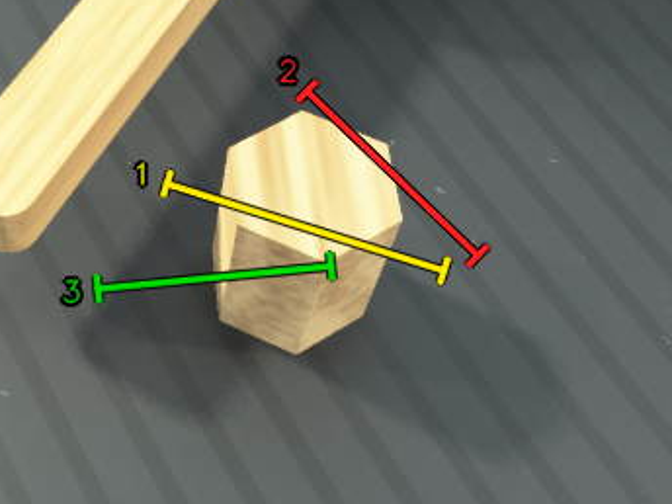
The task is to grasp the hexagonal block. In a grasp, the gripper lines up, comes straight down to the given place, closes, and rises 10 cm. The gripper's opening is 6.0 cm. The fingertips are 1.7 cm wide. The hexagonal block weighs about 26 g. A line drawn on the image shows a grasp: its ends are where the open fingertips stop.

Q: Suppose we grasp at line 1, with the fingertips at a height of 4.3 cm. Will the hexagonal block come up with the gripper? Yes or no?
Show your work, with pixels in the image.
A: Open fingertips: [166, 183] and [443, 270]
Way in: clear.
Between the pads: nothing. They close 0.3 cm short of it.
Answer: No
